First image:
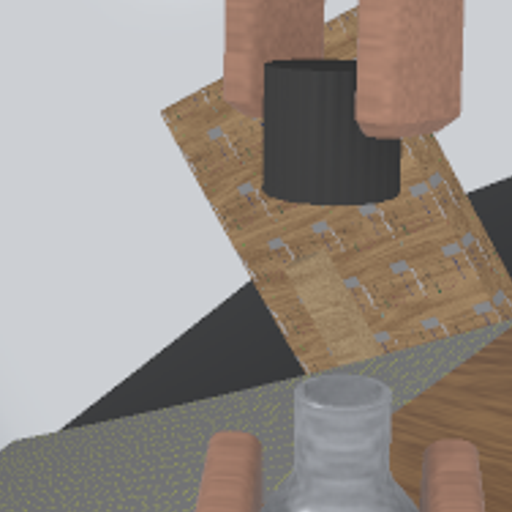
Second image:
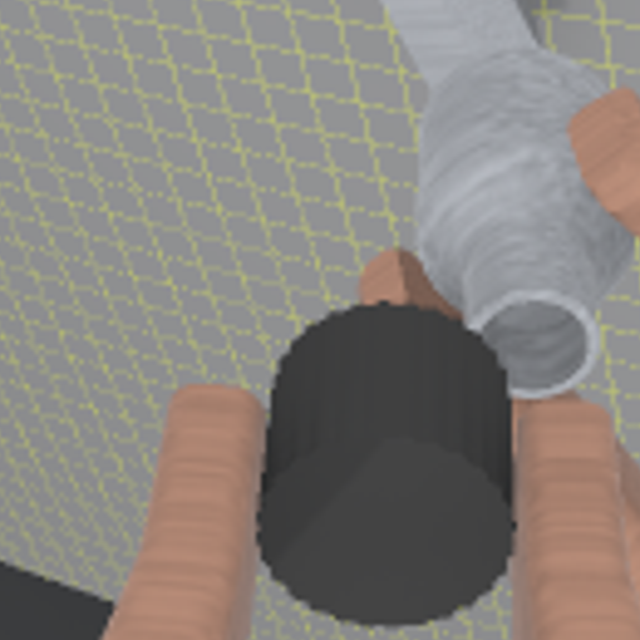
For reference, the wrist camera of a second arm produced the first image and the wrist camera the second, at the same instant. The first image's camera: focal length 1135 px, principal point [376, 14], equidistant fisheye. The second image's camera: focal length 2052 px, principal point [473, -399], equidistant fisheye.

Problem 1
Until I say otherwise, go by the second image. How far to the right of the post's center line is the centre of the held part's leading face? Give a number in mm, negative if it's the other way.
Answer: -11.1

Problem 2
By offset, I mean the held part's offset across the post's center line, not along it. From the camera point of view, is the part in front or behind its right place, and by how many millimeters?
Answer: In front, 10.1 mm

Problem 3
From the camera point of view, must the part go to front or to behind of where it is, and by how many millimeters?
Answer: To behind, 10.1 mm
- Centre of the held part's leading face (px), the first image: [331, 191]
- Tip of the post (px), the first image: [343, 390]
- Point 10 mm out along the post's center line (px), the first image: [344, 309]
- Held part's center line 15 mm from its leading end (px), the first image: [333, 72]
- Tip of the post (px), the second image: [533, 346]
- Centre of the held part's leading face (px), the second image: [391, 397]
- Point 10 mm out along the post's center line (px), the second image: [537, 416]
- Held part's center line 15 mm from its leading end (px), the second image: [385, 527]
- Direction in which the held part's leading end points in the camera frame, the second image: [-0.01, -0.25, 0.97]
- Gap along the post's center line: 20.9 mm
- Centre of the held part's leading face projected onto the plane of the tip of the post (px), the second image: [397, 248]
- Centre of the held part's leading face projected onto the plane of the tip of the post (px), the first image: [327, 348]
